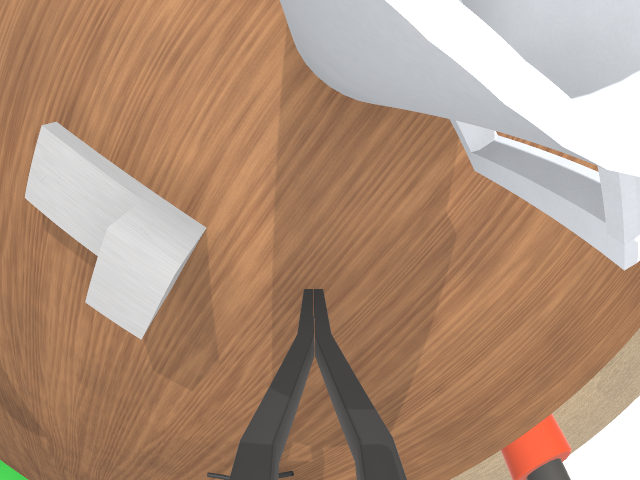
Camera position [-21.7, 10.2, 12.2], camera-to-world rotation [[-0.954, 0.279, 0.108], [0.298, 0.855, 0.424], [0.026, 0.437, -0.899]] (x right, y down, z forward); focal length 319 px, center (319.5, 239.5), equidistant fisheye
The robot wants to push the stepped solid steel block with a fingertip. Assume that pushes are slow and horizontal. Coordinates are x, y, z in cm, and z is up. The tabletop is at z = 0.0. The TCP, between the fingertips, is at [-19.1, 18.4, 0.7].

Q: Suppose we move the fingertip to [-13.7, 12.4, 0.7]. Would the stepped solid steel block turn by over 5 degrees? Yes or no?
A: Yes

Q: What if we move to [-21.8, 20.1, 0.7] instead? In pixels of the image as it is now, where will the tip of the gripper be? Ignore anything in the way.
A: [378, 313]

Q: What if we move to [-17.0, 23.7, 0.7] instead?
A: [306, 381]
